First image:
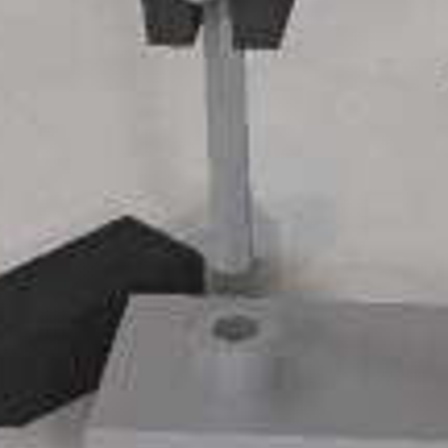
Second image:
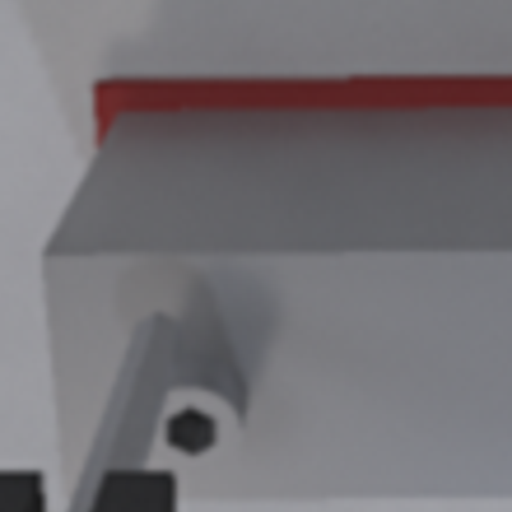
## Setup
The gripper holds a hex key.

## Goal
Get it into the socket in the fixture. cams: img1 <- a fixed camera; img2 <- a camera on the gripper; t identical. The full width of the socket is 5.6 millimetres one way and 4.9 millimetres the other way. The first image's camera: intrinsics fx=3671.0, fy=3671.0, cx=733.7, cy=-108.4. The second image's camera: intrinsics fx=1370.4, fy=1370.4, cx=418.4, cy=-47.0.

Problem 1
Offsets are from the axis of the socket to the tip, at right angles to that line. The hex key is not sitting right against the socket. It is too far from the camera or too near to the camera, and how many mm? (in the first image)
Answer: Too far from the camera, by 11.6 mm.
